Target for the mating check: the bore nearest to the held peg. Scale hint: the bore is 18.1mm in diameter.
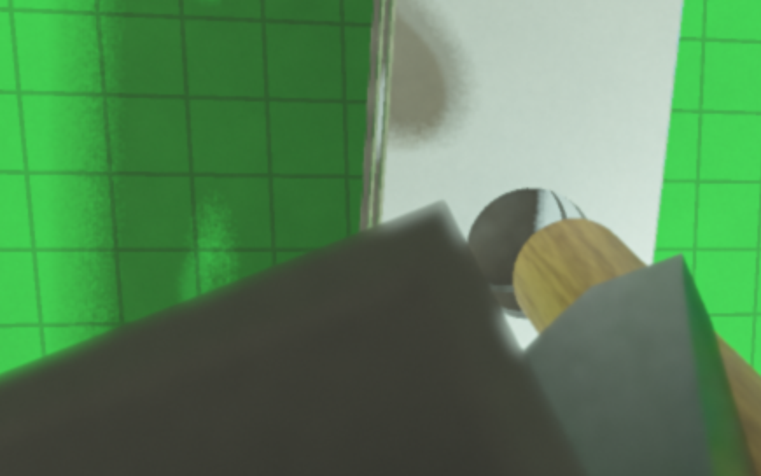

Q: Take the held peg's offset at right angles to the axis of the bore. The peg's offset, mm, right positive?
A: 1.5 mm
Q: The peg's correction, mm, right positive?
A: -1.5 mm
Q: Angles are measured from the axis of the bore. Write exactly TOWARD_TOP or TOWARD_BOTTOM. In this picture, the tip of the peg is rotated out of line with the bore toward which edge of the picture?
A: TOWARD_TOP
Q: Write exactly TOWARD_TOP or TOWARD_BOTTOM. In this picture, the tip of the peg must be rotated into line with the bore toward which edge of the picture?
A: TOWARD_BOTTOM
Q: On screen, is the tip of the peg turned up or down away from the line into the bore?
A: up
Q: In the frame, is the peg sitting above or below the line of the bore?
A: Above
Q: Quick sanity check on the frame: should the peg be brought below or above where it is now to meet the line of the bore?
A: Below
